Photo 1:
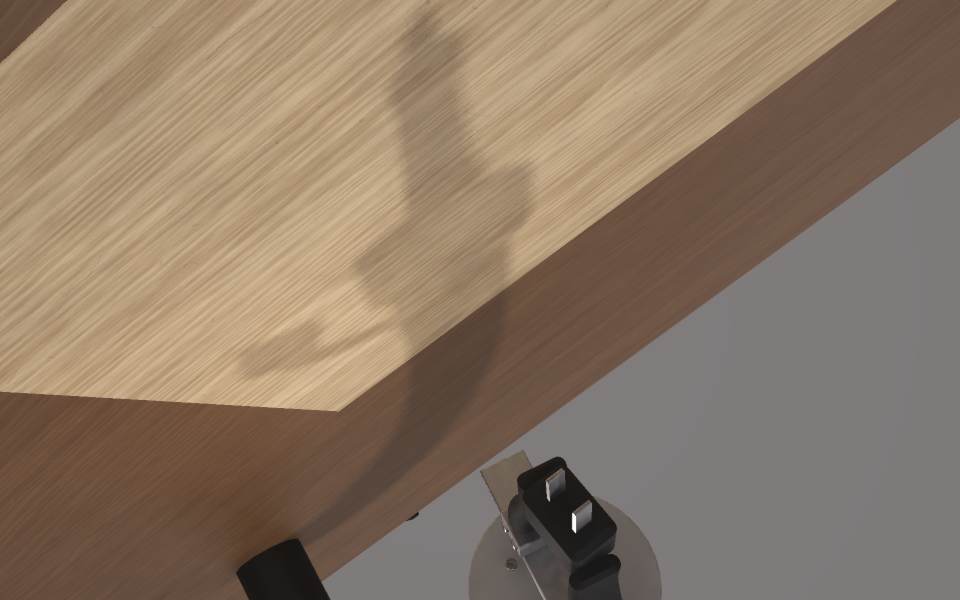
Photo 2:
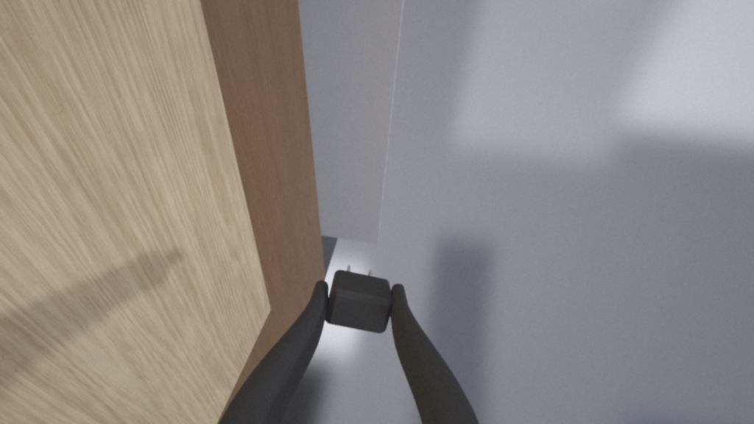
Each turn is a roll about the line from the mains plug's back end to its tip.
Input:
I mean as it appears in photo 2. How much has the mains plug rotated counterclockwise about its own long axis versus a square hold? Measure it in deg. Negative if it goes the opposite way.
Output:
-11
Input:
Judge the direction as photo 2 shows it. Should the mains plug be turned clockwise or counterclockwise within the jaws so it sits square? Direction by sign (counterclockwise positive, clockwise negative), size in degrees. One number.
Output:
11
